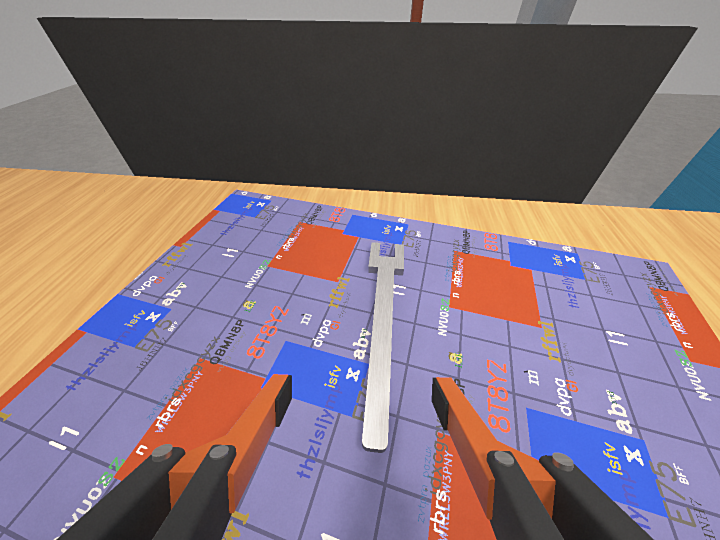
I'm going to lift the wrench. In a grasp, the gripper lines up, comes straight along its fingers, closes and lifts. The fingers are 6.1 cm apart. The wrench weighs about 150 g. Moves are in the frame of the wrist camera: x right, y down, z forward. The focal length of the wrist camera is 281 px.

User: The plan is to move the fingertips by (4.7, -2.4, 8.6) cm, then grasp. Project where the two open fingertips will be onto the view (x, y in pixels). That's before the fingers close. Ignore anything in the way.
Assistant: (382, 305) and (465, 307)

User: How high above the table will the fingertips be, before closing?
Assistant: 0.7 cm

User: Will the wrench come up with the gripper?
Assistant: No.

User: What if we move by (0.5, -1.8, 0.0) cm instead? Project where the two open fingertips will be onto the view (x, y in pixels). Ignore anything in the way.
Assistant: (303, 344) and (443, 347)

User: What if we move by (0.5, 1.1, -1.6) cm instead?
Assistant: (295, 433) and (456, 436)

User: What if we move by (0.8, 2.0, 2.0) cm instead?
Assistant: (317, 409) and (437, 411)

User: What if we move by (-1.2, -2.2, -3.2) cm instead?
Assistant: (229, 359) and (419, 362)

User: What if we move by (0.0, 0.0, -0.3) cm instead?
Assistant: (290, 389) and (433, 392)

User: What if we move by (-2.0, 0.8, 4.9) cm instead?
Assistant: (278, 367) and (378, 369)

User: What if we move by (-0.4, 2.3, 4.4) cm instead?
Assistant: (303, 393) and (405, 395)

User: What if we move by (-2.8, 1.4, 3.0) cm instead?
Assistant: (254, 389) and (365, 392)
